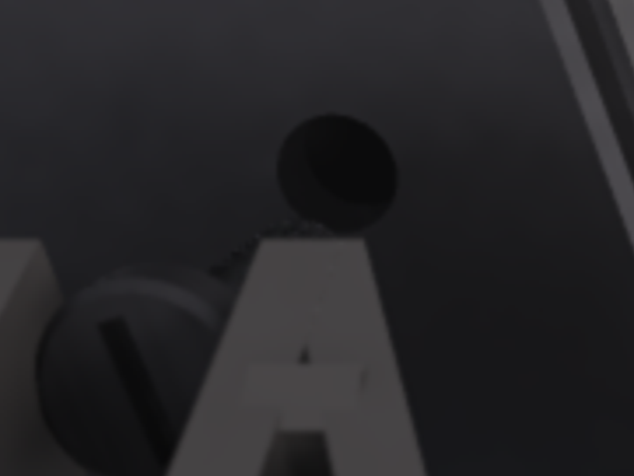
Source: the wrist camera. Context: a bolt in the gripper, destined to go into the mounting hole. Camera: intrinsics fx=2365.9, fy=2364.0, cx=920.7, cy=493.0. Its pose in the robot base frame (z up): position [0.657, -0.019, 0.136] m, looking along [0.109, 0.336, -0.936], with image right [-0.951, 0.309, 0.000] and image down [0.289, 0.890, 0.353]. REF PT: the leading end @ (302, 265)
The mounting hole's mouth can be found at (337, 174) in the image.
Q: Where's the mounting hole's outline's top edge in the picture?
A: (331, 114)
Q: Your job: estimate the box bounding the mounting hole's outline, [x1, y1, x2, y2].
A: [276, 114, 397, 232]
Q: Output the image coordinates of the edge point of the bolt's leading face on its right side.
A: (349, 265)
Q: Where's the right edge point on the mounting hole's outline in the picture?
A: (397, 174)
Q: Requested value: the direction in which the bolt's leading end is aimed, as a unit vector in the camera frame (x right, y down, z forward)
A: [0.05, -0.33, 0.94]
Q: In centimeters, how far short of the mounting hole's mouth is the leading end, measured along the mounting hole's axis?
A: 0.81 cm
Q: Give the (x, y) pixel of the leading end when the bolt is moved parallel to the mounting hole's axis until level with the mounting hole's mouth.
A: (339, 225)
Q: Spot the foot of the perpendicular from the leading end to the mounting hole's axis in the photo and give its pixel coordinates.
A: (300, 210)
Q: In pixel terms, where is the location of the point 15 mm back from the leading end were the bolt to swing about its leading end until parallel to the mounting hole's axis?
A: (220, 353)
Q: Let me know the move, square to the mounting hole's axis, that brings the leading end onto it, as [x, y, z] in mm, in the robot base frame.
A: [-1.0, -2.6, 0.0]
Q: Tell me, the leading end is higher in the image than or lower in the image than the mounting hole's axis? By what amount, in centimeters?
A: 0.28 cm lower
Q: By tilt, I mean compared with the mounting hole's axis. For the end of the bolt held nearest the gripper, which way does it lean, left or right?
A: left
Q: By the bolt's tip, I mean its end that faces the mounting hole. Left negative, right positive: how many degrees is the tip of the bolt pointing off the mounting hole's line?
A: 3°
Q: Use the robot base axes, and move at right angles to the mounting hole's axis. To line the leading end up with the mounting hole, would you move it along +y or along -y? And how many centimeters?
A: 0.26 cm -y
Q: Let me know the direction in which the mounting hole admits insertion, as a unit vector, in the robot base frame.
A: [0.00, 0.00, -1.00]
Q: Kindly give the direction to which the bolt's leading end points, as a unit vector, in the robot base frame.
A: [-0.04, 0.04, -1.00]
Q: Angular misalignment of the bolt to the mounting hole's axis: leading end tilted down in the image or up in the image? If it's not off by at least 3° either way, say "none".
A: none
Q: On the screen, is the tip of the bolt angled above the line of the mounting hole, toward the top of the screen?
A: No
